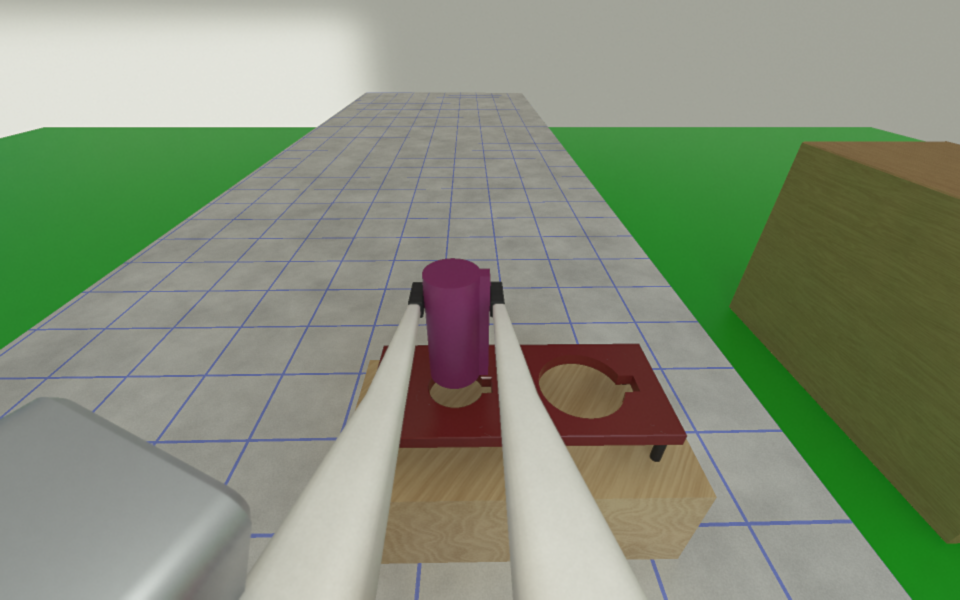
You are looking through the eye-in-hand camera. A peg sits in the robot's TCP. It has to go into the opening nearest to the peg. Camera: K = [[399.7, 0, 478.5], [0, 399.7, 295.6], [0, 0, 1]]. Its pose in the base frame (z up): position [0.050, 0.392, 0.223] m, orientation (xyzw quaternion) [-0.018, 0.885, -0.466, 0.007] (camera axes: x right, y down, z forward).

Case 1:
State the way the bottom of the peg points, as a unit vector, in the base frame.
[0.00, 0.00, -1.00]

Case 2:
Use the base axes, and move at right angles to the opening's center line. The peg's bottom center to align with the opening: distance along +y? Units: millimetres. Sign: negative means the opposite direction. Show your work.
Move right ≈ 0.1 mm, along [-0.99, -0.12, 0.00]
Move farther from the camera ≈ -1.2 mm, along [0.12, -0.99, 0.00]
y: 0.1 × -0.12 + -1.2 × -0.99 = 1.2 mm
Answer: +1.2

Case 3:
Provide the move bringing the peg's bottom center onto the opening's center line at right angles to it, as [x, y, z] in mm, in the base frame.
[-0.3, 1.2, 0.0]

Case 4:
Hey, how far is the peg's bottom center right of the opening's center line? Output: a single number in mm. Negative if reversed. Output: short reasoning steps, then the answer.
Bottom at [455, 370], opening at [456, 384]
Gap along the axis ≈ 8.4 mm
Pushed straight in, it lands at [455, 383]
Its miss has a component of 0.3 px left
Scale that way ≈ 2.12 px/mm
Offset = 0.3 / 2.12 = 0.1 mm
Answer: -0.1

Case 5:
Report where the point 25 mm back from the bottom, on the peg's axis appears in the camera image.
[453, 328]

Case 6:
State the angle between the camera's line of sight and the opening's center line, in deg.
43

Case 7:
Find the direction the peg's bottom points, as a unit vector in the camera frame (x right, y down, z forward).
[0.00, 0.82, 0.57]

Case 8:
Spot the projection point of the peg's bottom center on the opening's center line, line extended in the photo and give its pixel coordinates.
[455, 372]
